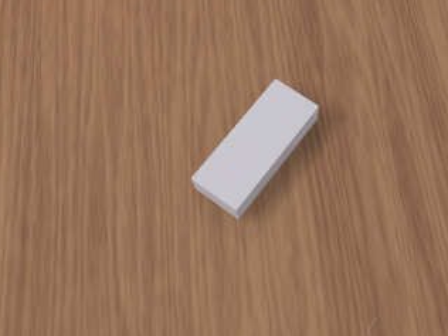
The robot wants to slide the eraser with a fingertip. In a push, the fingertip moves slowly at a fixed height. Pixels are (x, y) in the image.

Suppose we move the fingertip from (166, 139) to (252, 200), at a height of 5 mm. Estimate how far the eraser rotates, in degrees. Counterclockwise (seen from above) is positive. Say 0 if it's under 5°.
45
